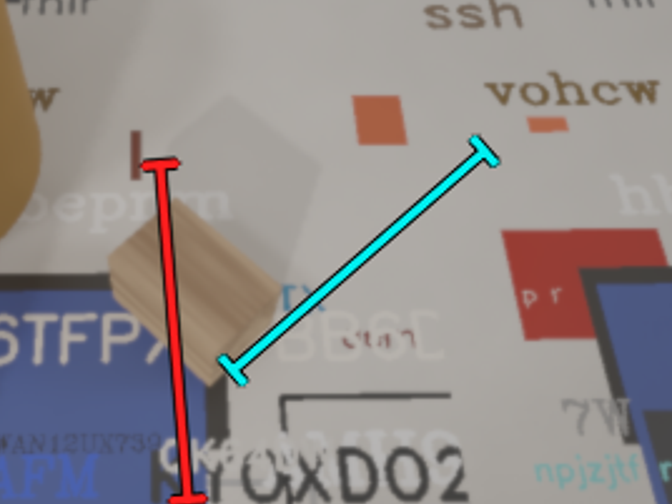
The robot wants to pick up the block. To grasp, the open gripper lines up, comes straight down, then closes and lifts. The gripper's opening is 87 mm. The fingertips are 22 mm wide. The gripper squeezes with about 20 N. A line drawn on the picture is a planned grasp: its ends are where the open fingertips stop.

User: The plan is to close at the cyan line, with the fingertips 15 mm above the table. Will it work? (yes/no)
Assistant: no
